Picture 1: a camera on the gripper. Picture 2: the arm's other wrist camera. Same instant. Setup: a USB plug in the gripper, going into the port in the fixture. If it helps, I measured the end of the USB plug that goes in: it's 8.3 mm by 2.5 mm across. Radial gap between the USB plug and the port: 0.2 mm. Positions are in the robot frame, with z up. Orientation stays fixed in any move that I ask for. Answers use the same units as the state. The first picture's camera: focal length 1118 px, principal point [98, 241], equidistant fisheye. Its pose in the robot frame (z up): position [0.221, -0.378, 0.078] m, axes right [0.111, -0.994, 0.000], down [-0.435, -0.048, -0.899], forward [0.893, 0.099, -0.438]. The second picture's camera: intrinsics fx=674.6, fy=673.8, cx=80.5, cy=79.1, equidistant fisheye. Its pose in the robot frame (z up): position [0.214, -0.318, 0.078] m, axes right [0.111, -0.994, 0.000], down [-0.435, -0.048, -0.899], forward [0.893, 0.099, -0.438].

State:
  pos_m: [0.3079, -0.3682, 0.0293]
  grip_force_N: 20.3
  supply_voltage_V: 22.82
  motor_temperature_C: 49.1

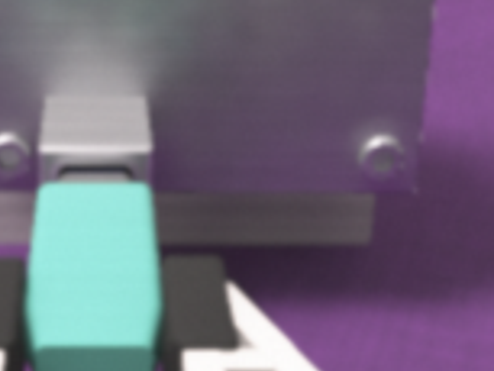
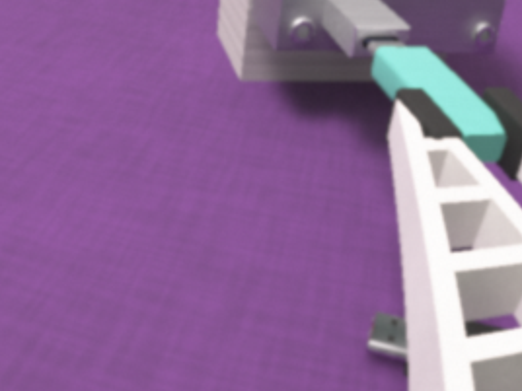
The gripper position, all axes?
[0.3079, -0.3682, 0.0293]

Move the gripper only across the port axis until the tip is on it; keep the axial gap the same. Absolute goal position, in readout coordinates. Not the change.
[0.3079, -0.3682, 0.0293]
